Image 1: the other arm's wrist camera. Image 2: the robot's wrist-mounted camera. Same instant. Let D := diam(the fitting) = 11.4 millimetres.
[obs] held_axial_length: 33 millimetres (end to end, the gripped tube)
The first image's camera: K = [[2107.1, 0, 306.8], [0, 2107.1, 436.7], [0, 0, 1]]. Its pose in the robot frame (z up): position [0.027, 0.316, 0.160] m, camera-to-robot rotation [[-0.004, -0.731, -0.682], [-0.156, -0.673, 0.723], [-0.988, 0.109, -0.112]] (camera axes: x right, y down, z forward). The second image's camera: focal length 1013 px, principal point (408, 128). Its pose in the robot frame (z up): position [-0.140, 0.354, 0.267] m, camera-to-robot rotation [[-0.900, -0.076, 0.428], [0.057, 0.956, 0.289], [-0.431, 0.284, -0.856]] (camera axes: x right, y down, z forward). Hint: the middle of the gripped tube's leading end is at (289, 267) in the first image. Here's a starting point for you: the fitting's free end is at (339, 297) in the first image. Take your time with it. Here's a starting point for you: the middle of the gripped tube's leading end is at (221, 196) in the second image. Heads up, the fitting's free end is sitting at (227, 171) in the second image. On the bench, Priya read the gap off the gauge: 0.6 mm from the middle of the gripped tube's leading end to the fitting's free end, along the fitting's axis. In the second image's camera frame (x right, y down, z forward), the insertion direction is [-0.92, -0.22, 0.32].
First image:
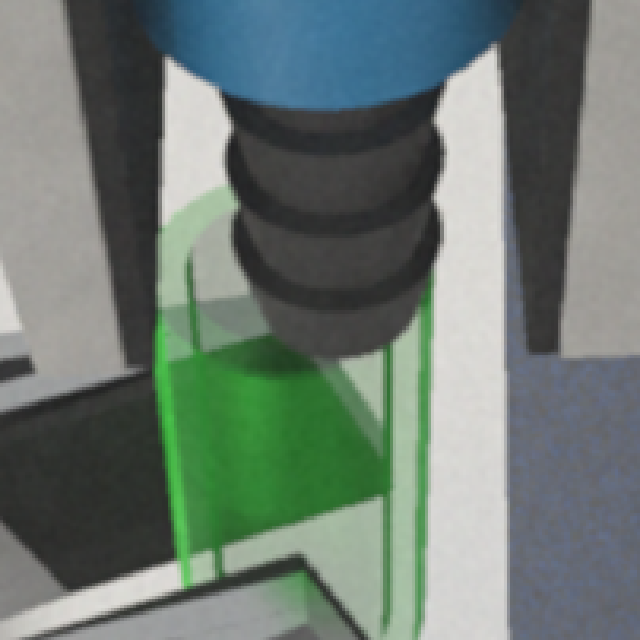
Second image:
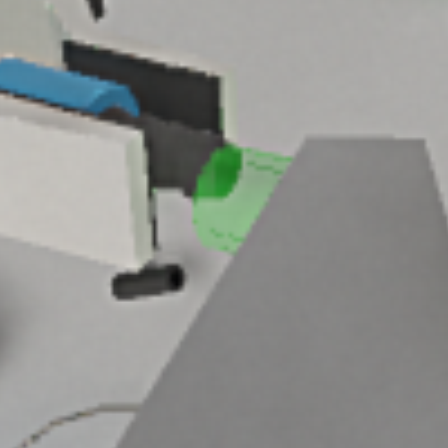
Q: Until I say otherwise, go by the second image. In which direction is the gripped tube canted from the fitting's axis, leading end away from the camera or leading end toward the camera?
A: Away
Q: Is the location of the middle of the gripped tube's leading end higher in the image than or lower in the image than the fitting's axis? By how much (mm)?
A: Lower, 4 mm
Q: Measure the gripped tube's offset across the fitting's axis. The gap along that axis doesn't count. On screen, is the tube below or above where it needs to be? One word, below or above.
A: below
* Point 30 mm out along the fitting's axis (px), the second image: (401, 219)
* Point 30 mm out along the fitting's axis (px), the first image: (349, 590)
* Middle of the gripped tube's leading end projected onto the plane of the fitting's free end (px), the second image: (218, 195)
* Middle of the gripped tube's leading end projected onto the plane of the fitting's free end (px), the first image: (289, 260)
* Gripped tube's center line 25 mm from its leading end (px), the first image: (301, 536)
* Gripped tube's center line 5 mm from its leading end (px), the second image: (249, 202)
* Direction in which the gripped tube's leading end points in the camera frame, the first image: [-0.03, -0.64, -0.77]
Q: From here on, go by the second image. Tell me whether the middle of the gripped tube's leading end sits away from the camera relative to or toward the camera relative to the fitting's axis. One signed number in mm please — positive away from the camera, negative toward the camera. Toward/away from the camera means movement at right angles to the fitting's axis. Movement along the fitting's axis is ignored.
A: -1
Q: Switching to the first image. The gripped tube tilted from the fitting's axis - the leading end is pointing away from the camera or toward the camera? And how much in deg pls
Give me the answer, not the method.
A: Away, 3 degrees
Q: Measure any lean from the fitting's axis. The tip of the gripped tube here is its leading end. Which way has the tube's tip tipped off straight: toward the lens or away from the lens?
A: Away from the lens, by 3°.
